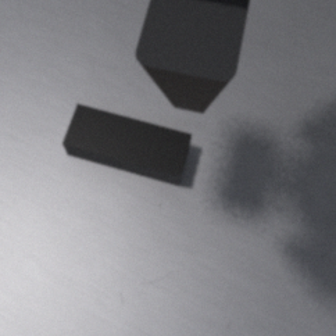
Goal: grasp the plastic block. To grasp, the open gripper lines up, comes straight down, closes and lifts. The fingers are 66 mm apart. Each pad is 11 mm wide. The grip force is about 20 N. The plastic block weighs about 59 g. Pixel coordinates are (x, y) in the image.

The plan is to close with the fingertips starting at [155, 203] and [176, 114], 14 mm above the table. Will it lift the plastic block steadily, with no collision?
Yes.
